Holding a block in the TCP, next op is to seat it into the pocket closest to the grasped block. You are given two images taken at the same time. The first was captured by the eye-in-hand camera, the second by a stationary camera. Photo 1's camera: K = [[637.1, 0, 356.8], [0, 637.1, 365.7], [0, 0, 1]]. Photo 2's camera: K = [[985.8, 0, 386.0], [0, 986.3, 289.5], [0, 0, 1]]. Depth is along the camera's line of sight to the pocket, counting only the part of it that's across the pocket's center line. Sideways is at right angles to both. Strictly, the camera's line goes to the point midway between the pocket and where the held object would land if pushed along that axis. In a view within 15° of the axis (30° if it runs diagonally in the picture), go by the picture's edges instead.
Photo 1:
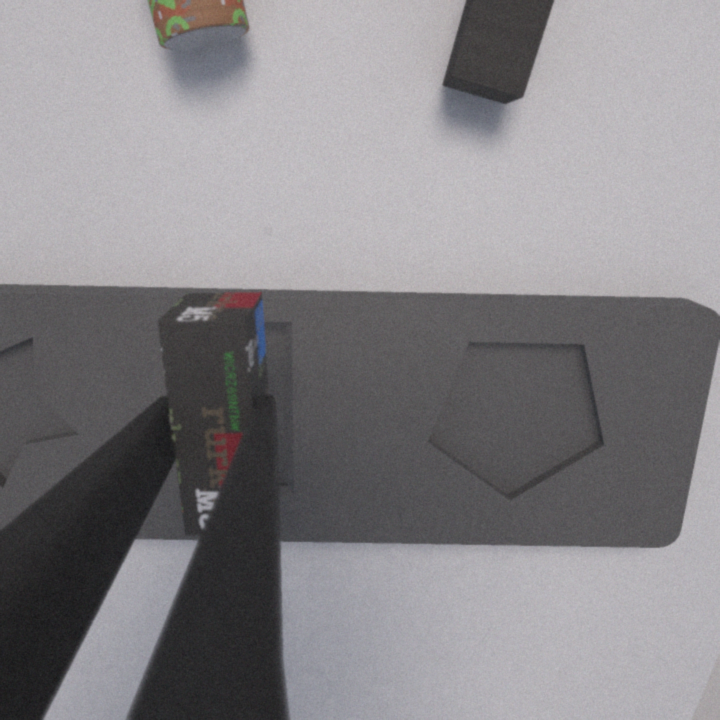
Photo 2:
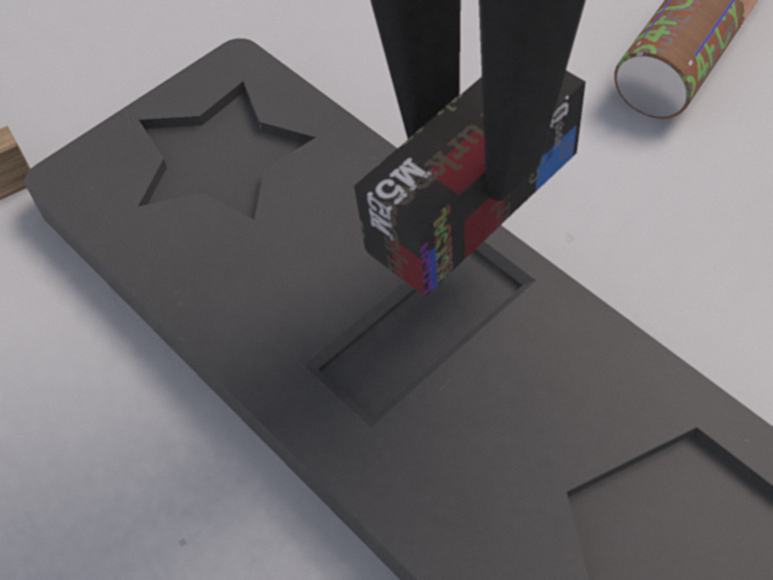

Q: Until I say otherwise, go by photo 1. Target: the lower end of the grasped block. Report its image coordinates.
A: [233, 392]
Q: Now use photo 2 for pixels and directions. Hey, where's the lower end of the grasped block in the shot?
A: [473, 201]
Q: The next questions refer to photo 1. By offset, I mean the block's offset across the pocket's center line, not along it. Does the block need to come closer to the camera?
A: No.
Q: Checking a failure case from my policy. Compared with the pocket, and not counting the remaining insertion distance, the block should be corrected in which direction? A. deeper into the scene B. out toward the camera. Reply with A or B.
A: A
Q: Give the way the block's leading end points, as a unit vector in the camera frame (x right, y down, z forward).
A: [0.00, -0.35, 0.94]
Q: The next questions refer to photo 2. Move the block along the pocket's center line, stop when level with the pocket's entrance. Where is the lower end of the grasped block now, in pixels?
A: [470, 278]
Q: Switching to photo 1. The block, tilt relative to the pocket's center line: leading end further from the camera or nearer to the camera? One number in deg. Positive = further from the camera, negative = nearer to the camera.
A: -2
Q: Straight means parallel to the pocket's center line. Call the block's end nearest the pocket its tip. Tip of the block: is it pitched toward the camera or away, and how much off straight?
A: Toward, 2°
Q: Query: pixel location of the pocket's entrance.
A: [254, 411]
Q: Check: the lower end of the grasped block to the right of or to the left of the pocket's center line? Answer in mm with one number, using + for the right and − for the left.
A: -6.8
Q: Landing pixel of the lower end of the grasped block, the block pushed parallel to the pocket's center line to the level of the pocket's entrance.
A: [252, 357]
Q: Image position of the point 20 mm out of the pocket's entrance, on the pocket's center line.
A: [242, 442]
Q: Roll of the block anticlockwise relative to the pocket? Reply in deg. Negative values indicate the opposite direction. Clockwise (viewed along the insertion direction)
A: 2
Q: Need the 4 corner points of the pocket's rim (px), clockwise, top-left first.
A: [220, 328], [284, 329], [286, 489], [227, 488]
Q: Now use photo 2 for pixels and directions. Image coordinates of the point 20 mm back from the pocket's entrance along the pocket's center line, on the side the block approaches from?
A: [420, 268]
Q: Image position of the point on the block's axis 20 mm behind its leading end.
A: [472, 135]
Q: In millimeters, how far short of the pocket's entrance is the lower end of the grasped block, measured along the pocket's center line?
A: 27.2 mm
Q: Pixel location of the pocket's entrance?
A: [422, 321]
